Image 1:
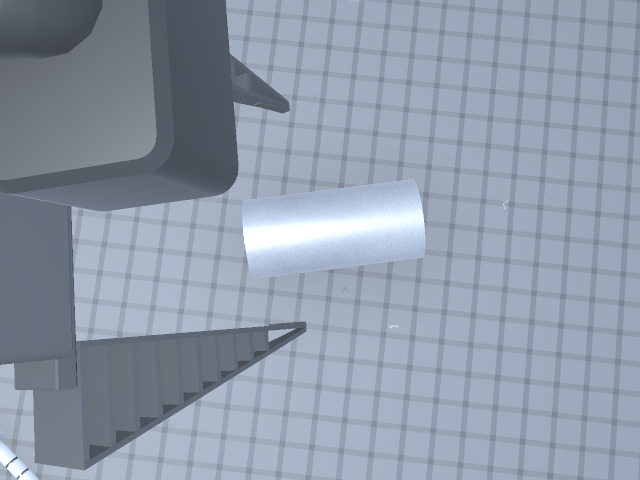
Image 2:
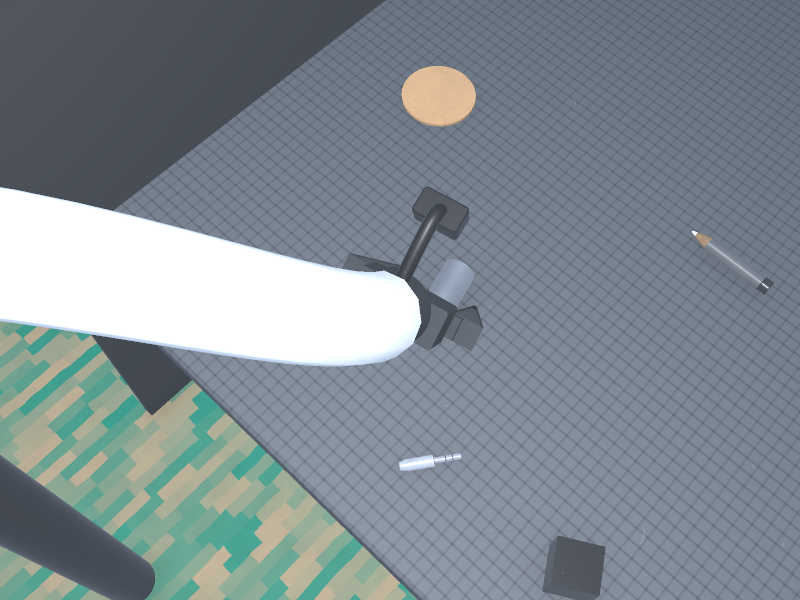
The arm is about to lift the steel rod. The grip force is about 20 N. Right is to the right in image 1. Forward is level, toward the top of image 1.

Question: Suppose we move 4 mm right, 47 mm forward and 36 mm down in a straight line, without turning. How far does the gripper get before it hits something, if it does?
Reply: About 46 mm
